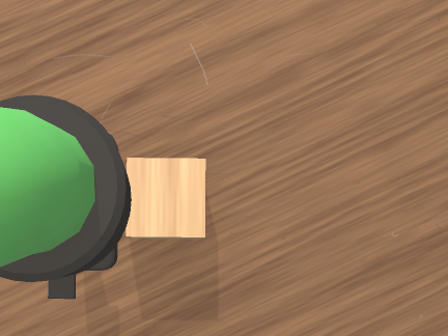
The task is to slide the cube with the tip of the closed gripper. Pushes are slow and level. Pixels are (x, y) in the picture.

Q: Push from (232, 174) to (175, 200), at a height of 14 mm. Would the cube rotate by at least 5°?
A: No.
